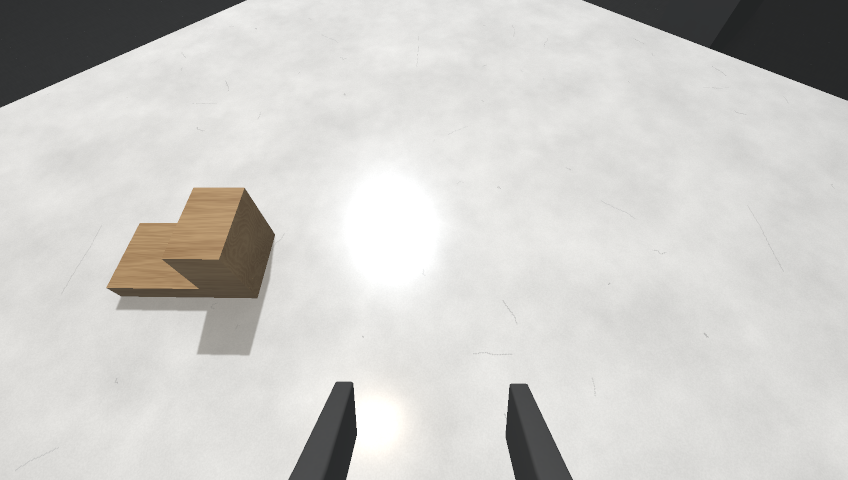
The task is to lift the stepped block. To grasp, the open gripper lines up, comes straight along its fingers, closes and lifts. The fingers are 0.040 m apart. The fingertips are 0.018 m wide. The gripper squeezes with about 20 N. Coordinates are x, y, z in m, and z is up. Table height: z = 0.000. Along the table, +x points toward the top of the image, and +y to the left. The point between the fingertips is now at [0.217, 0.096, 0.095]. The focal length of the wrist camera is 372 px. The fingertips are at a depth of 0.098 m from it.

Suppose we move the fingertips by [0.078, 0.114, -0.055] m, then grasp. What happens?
It's held firmly, and lifts cleanly.

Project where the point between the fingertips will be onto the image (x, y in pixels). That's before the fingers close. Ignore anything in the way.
[203, 257]

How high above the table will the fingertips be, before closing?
0.040 m
